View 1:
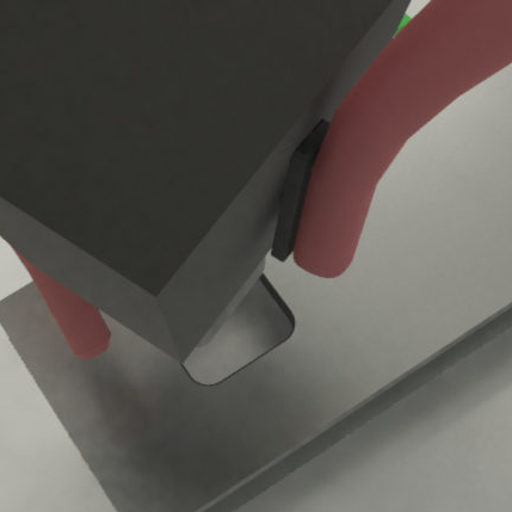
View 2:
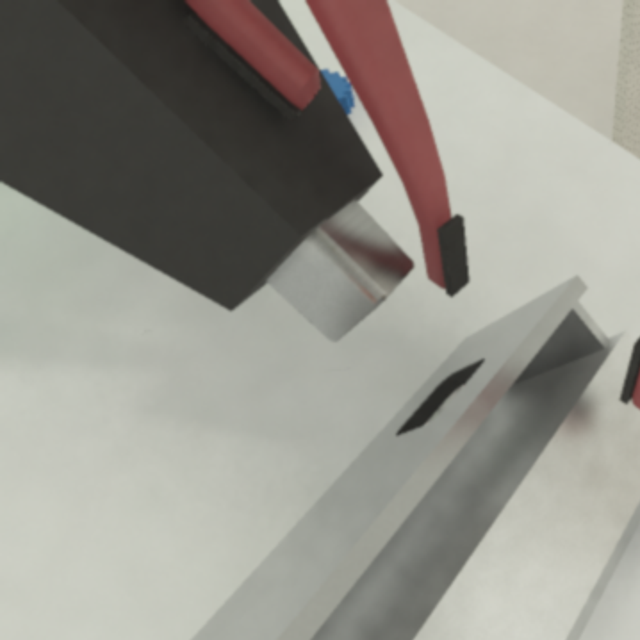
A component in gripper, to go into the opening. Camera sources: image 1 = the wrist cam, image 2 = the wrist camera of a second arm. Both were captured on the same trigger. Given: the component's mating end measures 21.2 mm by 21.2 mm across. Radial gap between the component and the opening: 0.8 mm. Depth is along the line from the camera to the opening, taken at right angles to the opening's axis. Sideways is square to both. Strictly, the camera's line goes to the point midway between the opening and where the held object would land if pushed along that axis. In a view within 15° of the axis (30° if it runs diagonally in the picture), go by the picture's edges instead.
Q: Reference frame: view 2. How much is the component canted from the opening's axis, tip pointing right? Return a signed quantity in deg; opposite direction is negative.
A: +1
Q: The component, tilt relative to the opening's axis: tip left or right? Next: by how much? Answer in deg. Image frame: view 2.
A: right, 1 degree
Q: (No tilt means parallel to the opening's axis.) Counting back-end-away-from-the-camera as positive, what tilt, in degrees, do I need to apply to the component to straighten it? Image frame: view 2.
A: 3 degrees
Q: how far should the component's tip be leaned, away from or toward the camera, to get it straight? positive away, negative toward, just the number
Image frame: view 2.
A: -3°
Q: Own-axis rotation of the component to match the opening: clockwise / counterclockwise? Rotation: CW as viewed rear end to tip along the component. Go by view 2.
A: clockwise
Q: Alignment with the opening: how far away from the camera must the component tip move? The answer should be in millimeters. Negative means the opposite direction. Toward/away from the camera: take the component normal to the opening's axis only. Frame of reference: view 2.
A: -3
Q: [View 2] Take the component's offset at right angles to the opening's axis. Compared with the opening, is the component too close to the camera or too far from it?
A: Too far
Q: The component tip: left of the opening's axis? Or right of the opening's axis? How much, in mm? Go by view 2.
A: right, 5 mm
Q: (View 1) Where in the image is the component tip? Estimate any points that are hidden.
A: [186, 276]
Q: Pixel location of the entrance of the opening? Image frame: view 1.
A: [219, 313]
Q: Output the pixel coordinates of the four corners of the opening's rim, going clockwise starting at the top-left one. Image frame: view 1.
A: [139, 299], [235, 239], [301, 328], [202, 391]
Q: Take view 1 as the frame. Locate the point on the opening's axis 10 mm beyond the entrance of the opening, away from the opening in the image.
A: [216, 294]
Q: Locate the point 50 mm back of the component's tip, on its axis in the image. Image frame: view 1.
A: [164, 105]
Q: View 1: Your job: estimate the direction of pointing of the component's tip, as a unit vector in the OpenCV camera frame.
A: [0.02, 0.39, 0.92]
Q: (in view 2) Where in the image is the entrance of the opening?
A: [439, 397]
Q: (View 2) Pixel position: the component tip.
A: [375, 304]
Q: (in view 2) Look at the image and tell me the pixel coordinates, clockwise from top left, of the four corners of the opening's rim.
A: [445, 377], [488, 356], [432, 421], [392, 437]
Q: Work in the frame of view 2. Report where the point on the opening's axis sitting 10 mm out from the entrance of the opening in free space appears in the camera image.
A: [410, 367]
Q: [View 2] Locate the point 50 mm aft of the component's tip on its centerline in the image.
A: [188, 118]
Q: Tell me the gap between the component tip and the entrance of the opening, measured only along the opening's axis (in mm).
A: 26 mm
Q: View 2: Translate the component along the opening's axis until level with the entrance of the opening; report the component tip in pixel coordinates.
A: [452, 382]
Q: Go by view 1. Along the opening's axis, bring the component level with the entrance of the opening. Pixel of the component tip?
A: [196, 329]
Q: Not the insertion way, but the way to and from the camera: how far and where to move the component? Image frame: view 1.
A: 2 mm farther from the camera
